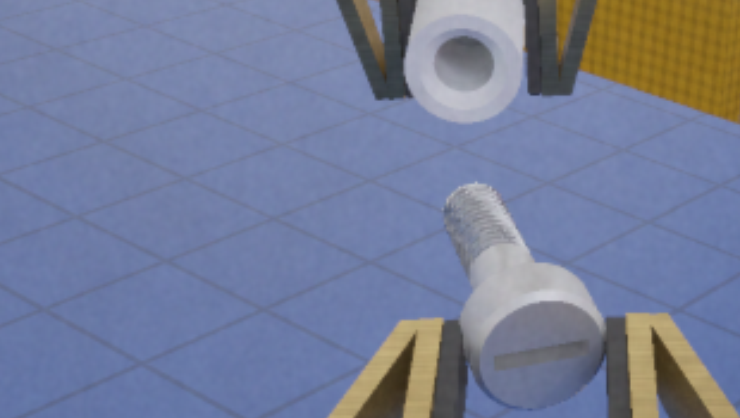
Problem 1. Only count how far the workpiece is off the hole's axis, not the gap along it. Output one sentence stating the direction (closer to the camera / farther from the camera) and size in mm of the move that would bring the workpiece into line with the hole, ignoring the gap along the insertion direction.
Move it 0.9 mm closer to the camera.

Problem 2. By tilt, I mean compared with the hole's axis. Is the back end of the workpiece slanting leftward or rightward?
It slants rightward.

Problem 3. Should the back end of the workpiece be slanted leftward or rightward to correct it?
It should be slanted leftward.

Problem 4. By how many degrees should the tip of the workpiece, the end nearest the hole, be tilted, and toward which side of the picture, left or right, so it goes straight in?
15° to the right

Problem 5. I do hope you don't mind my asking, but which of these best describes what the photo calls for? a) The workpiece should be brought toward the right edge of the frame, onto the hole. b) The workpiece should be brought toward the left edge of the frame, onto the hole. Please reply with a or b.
b

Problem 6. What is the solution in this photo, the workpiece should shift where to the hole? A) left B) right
A

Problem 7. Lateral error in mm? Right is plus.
2.5 mm
